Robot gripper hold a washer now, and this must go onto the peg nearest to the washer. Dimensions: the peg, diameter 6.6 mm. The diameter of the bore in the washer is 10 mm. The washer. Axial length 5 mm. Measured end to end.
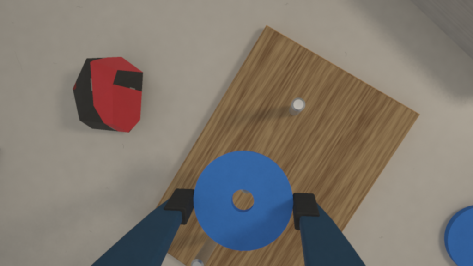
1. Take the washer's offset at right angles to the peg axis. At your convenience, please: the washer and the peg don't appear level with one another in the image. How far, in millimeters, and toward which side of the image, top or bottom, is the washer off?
Toward the bottom, 3.1 mm
